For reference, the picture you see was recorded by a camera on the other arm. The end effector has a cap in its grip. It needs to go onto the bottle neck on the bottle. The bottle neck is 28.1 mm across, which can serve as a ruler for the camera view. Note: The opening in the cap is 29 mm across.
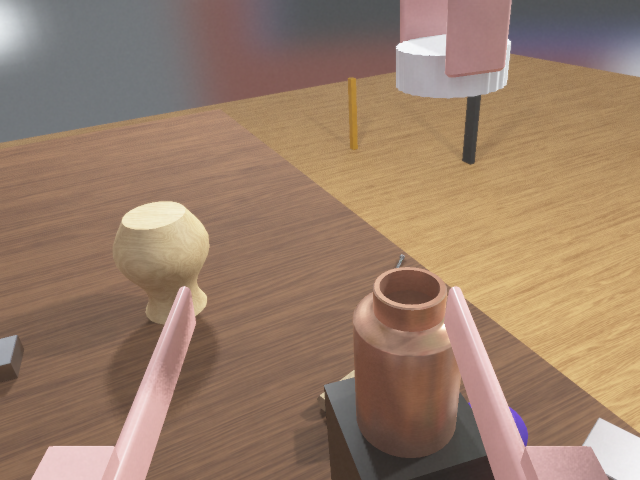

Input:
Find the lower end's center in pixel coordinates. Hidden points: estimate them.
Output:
[450, 83]
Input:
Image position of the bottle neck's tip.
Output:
[409, 286]
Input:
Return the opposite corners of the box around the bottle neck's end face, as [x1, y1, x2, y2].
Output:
[374, 267, 445, 308]
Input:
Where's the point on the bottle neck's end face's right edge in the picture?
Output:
[445, 288]
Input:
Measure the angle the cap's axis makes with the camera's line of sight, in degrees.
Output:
76
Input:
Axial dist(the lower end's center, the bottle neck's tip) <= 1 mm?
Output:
no
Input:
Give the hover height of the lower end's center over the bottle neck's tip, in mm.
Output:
76
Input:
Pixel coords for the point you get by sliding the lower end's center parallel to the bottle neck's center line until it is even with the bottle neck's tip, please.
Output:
[437, 282]
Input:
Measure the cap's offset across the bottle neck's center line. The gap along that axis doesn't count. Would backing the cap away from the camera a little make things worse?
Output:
Yes
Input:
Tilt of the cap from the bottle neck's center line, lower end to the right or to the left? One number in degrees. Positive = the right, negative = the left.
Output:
1
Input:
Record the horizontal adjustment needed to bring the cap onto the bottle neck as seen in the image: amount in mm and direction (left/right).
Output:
10 mm left
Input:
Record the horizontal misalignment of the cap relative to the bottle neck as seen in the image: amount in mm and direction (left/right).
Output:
10 mm right
